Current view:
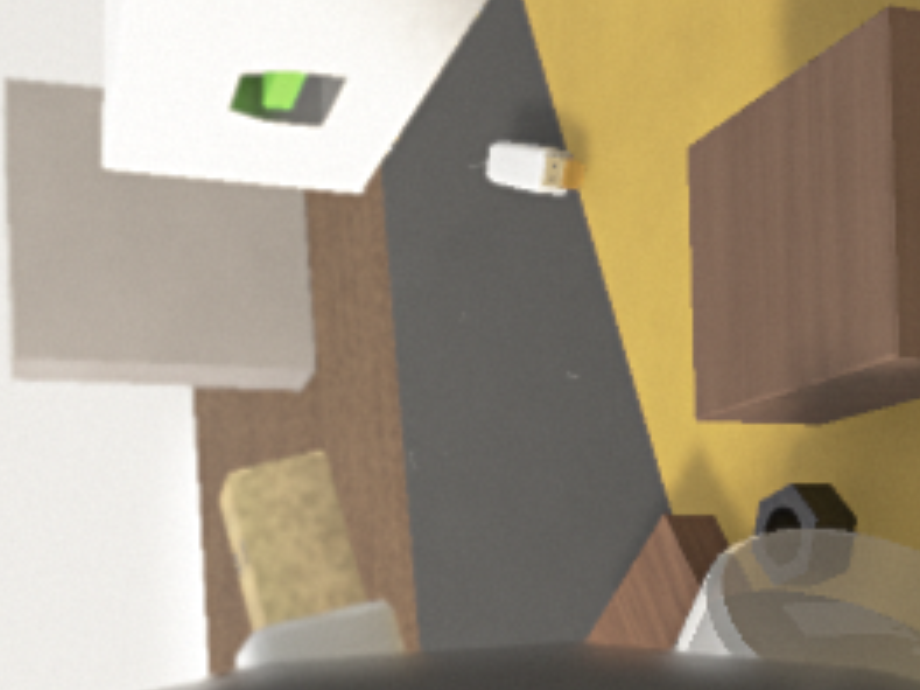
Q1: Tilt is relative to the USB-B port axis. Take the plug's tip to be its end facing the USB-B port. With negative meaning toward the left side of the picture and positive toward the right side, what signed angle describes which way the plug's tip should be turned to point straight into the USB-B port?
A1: +15°
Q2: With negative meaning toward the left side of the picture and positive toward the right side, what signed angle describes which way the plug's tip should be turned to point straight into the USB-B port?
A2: +15°
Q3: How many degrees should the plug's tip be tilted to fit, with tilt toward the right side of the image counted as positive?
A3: 15°
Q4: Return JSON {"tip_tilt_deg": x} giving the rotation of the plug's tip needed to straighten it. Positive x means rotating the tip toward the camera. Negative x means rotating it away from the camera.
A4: {"tip_tilt_deg": 6}
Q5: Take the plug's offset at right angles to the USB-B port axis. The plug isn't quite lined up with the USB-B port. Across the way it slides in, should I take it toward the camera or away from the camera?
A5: away
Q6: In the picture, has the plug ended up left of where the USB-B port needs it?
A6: Yes
